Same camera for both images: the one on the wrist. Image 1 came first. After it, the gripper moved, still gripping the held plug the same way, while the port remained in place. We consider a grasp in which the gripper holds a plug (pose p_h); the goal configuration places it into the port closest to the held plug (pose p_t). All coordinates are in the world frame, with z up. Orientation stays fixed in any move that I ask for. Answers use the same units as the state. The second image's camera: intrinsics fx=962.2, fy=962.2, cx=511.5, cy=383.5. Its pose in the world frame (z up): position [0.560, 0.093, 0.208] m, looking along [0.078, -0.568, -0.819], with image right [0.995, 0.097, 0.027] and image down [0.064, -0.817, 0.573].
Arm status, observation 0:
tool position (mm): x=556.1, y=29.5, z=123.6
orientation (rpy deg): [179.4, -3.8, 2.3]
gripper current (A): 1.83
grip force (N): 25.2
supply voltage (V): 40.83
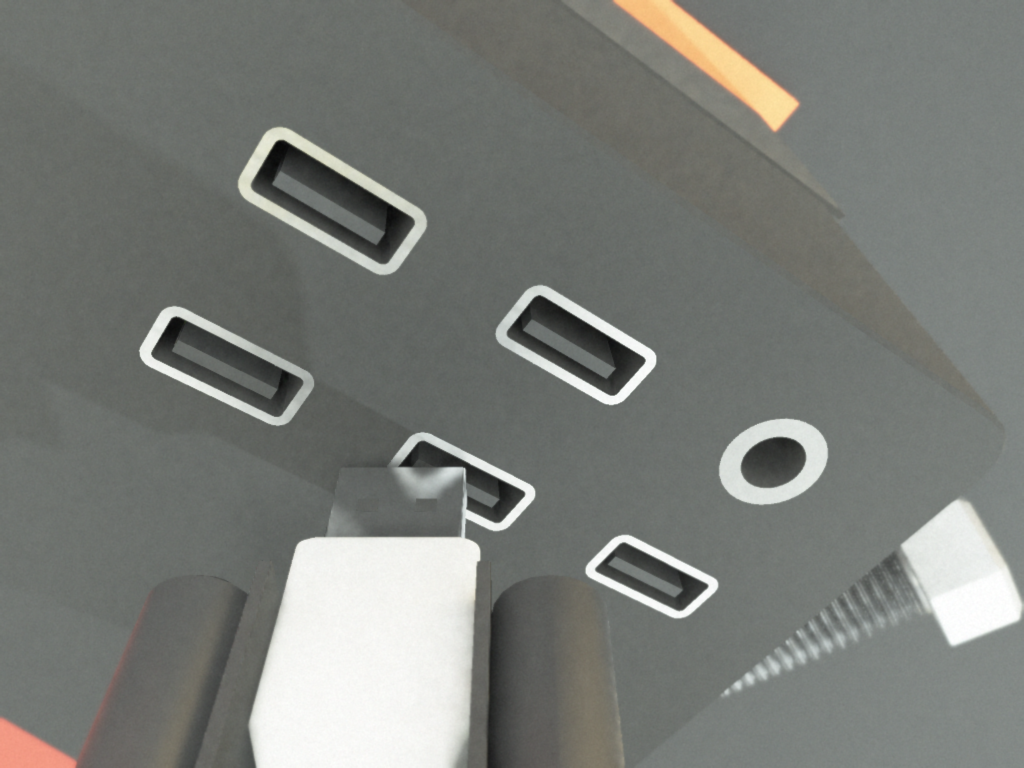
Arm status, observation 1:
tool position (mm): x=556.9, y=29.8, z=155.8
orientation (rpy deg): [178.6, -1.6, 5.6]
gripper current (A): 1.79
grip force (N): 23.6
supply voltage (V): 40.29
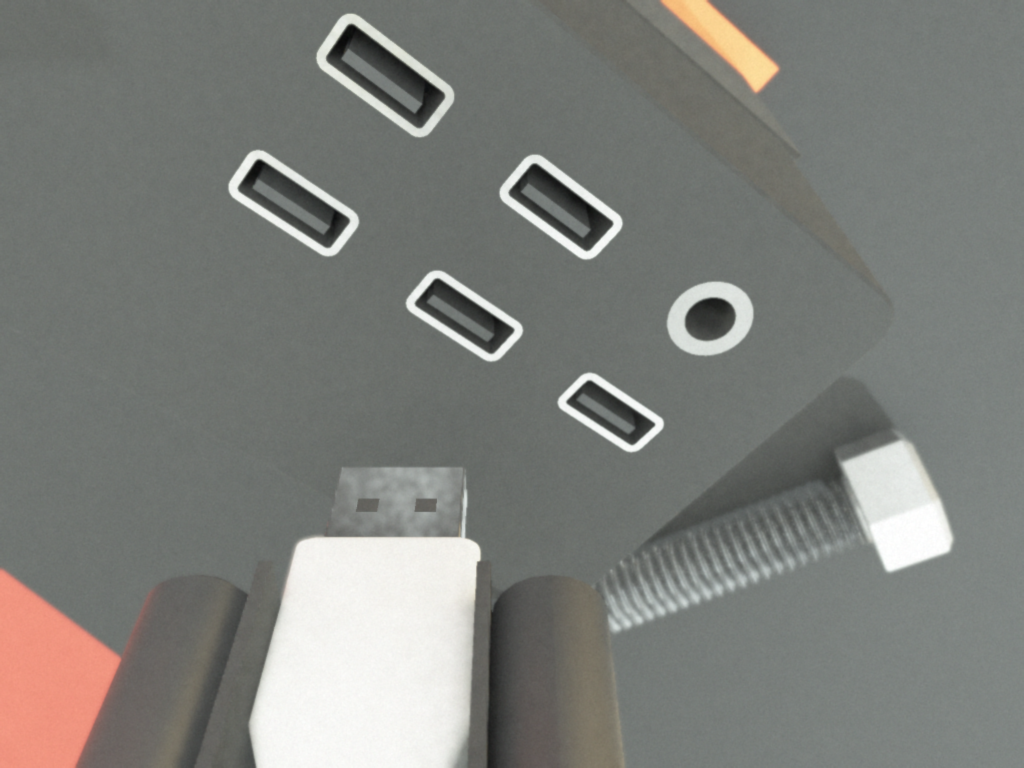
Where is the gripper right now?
x=556.9, y=29.8, z=155.8
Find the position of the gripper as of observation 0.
x=556.1, y=29.5, z=123.6
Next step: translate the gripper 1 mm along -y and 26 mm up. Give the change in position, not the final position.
x=0.0, y=-1.0, z=26.0
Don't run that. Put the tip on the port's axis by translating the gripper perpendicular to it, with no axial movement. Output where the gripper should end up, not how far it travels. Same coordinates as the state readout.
x=562.4, y=29.4, z=155.8
